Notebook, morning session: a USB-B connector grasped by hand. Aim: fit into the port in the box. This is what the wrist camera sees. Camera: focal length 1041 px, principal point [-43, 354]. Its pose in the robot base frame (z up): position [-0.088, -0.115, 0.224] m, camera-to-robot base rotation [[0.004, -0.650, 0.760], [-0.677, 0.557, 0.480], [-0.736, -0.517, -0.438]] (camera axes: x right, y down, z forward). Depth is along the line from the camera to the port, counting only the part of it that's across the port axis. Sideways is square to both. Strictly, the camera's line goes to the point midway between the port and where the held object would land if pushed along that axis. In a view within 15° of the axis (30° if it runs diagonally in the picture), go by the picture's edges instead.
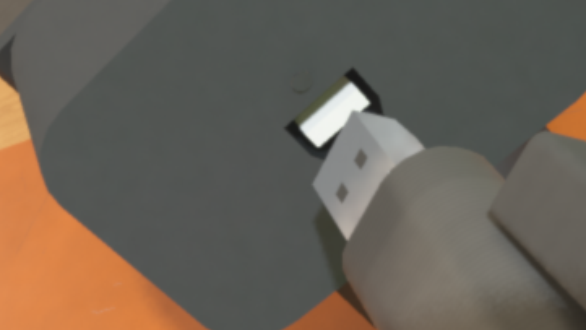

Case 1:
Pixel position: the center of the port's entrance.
[340, 121]
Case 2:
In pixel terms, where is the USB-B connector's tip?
[365, 154]
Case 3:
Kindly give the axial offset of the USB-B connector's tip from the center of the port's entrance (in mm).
8.6
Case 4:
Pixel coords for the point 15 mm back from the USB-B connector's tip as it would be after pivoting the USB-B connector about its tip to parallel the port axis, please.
[433, 233]
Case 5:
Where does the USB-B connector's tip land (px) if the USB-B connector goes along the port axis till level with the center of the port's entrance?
[333, 117]
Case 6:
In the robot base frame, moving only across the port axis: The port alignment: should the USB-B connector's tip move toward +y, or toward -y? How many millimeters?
0.2 mm -y
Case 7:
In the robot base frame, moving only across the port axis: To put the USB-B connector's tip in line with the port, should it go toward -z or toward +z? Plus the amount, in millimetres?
0.9 mm -z
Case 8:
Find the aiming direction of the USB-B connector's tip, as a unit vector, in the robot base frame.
[1.00, 0.06, 0.01]
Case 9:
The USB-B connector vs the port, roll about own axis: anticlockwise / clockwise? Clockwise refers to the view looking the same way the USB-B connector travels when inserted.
Anticlockwise
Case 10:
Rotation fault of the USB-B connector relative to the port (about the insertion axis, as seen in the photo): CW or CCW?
CCW
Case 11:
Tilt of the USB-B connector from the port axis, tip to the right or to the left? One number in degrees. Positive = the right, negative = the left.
2
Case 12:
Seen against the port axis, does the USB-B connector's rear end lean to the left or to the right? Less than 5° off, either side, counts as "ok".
ok
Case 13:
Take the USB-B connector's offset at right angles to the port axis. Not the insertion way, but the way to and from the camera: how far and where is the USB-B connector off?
0.9 mm too close to the camera
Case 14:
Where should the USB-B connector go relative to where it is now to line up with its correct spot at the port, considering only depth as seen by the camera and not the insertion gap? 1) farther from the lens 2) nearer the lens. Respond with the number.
1
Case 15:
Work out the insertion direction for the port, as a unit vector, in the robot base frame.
[0.99, 0.10, 0.00]
